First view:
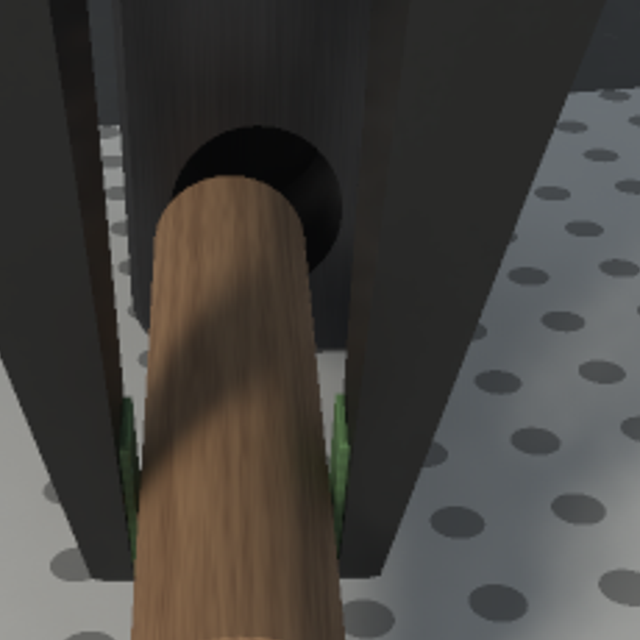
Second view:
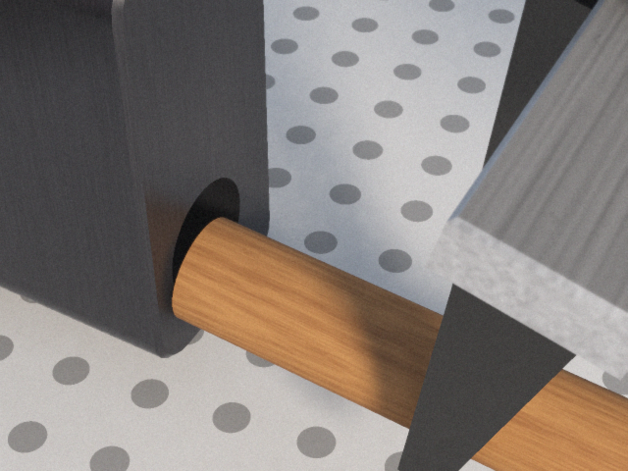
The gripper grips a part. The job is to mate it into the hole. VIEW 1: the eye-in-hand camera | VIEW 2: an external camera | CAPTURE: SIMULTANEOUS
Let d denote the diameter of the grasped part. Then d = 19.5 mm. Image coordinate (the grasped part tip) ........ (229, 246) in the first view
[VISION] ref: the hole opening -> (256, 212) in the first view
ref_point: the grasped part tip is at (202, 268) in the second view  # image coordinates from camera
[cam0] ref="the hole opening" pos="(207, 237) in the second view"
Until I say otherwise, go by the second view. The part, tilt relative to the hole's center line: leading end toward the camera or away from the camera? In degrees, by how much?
4° toward

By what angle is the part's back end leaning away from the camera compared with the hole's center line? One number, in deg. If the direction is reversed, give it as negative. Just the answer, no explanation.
4

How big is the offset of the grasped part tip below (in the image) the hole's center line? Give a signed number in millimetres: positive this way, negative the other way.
5.4

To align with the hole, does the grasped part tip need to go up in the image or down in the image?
up

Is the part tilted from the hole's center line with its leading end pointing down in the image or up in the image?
up

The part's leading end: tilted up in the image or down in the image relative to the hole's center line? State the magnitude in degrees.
3° up
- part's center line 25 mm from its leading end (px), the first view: (231, 356)
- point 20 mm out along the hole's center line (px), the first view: (260, 283)
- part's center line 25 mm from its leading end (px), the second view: (327, 326)
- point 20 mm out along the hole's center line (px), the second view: (306, 276)
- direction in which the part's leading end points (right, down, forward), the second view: [-0.88, -0.39, 0.29]
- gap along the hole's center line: 1.0 mm
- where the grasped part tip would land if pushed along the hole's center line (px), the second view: (198, 266)
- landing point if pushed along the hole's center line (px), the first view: (229, 243)

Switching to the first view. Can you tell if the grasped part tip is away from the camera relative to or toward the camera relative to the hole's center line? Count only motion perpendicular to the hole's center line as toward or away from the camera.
away

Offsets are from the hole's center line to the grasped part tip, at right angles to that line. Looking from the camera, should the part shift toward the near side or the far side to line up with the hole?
Near side
